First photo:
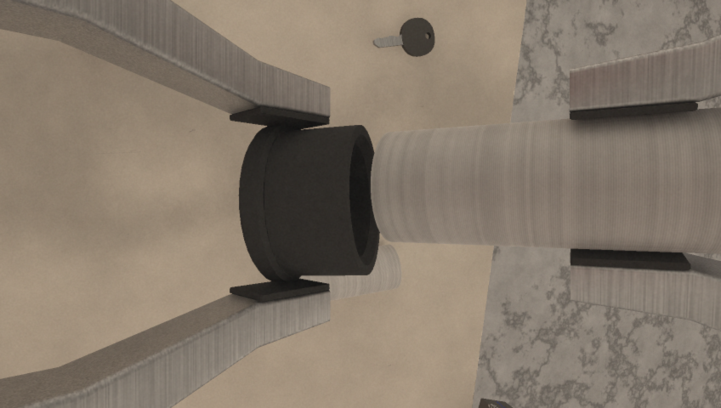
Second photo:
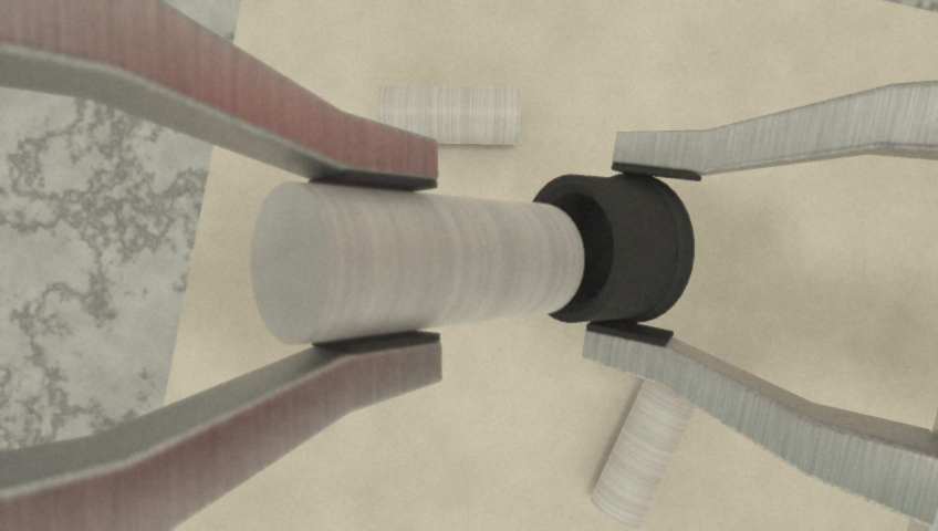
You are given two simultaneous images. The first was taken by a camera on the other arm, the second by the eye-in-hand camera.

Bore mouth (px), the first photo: (366, 200)
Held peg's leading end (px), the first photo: (392, 187)
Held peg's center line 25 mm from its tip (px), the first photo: (497, 185)
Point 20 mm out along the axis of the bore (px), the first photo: (449, 196)
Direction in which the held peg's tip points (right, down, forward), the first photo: [-0.90, 0.00, 0.43]
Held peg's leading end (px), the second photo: (537, 258)
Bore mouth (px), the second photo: (566, 248)
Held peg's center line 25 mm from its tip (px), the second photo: (464, 260)
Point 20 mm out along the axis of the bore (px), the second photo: (499, 249)
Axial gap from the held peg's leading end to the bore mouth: 6.3 mm
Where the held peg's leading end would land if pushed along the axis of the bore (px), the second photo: (557, 258)
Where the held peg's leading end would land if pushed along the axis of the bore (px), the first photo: (368, 188)

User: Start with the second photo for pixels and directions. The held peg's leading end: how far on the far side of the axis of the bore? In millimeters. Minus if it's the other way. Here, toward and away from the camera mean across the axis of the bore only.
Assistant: 3.3

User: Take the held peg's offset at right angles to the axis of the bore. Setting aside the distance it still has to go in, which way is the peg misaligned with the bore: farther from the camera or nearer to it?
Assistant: Farther

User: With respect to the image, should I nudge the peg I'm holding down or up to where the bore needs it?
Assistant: up

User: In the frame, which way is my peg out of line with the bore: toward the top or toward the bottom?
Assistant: bottom

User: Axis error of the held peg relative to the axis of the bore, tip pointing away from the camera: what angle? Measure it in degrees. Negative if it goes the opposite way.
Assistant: 12

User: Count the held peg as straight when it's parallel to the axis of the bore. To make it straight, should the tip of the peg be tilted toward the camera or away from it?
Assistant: The tip should be tilted 12° toward the camera.
